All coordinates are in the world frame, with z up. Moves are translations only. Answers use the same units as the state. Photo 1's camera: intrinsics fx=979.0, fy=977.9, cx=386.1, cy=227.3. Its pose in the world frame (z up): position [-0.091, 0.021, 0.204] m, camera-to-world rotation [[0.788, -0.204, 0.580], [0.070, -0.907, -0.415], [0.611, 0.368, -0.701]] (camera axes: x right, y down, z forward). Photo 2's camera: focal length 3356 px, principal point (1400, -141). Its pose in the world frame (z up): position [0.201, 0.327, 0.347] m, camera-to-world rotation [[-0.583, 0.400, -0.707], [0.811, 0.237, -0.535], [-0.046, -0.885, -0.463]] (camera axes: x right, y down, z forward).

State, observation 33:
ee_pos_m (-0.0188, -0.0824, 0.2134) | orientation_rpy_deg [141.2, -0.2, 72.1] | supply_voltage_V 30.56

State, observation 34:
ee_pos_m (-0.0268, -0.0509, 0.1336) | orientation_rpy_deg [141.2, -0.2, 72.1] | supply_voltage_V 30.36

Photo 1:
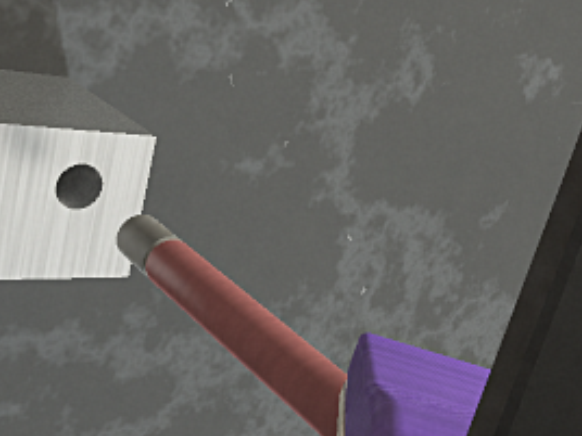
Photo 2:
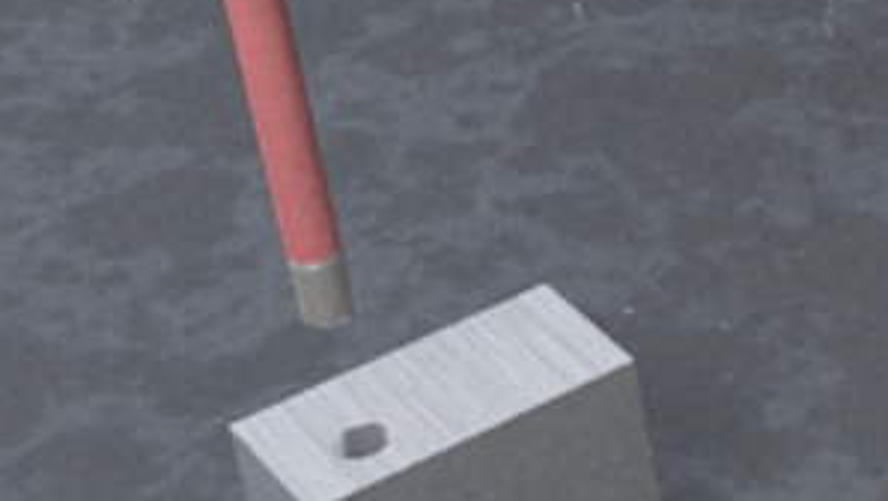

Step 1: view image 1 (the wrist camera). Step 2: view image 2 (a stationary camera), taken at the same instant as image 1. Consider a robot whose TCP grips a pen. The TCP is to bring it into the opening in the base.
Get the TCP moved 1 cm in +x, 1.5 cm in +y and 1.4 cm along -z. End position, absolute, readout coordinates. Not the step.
(-0.0168, -0.0359, 0.1196)
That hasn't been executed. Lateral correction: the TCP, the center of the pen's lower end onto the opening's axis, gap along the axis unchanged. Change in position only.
(-0.0003, 0.0001, 0.0000)
